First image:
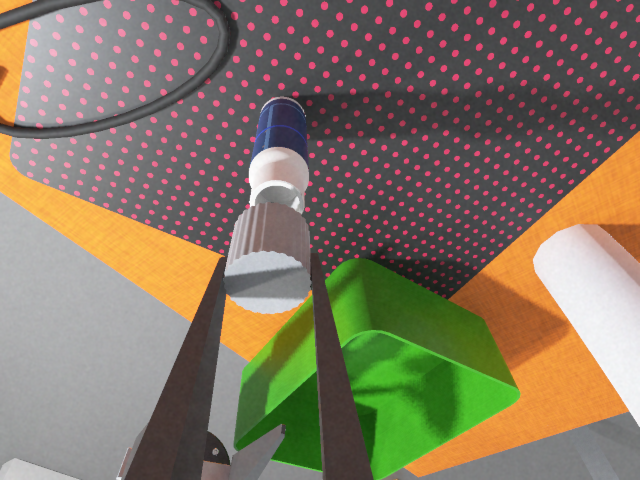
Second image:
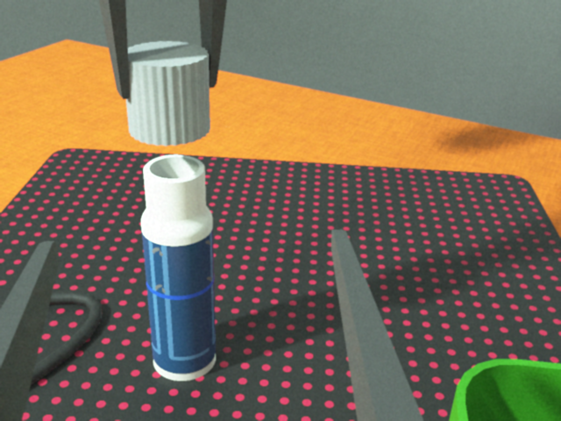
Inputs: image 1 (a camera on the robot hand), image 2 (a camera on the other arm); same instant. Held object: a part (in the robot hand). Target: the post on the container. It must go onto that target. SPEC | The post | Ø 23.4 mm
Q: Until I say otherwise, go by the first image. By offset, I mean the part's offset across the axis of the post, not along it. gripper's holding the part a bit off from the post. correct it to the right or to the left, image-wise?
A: to the right
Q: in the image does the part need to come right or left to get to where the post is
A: right
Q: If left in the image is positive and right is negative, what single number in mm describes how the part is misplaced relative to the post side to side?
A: +1 mm
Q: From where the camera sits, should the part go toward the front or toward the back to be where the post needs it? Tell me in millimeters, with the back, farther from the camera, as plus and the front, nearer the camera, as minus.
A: -3 mm
